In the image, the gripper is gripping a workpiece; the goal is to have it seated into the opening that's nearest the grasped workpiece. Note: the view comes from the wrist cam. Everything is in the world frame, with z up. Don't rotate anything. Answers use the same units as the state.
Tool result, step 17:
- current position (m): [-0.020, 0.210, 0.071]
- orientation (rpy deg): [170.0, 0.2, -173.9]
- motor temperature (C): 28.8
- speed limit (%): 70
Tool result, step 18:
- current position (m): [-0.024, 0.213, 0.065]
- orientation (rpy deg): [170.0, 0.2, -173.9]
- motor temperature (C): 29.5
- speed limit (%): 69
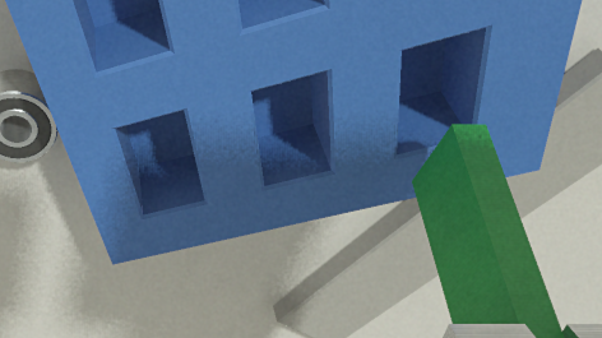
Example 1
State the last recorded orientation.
[170.0, 0.2, -173.9]
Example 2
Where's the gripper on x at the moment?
-0.024 m
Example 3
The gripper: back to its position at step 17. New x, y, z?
[-0.020, 0.210, 0.071]
